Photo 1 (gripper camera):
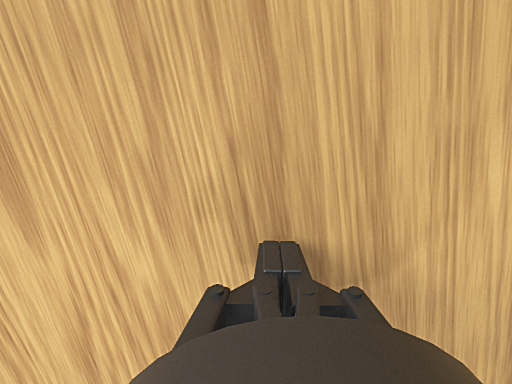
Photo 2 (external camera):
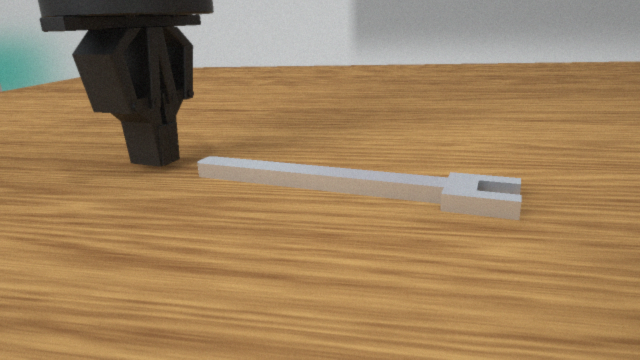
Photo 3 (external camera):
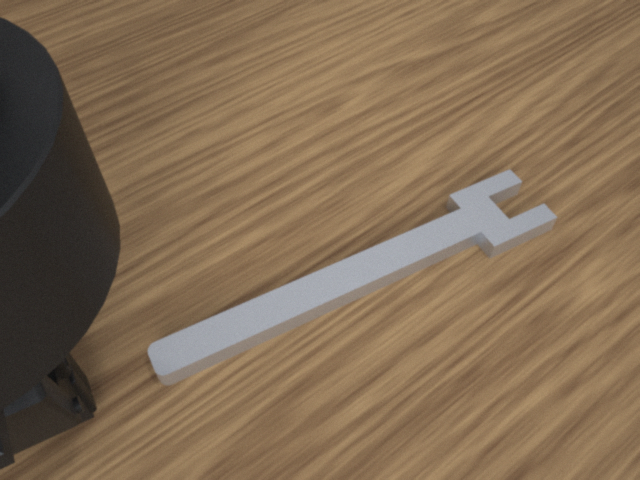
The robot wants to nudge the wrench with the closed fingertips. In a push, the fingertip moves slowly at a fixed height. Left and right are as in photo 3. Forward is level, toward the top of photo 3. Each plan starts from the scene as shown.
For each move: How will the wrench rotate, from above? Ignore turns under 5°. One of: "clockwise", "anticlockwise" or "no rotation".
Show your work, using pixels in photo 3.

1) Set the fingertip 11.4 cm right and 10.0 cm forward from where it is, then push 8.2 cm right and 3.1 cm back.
Center of mass: [377, 267]
Path: [387, 180] to [601, 238]
Looking along the push, its line passes 4.4 cm left of the center of mass.
Pushing on the left turns it clockwise.
Answer: clockwise

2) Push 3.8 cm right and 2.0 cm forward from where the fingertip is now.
Center of mass: [377, 267]
Path: [54, 409] to [179, 354]
The line of the push goes through the center of mass.
That leaves almost no lever to turn it.
Answer: no rotation

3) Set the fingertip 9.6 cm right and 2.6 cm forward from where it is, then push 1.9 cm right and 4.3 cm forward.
Center of mass: [377, 267]
Path: [349, 338] to [394, 239]
Looking along the push, its line passes 0.2 cm right of the center of mass.
That leaves almost no lever to turn it.
Answer: no rotation
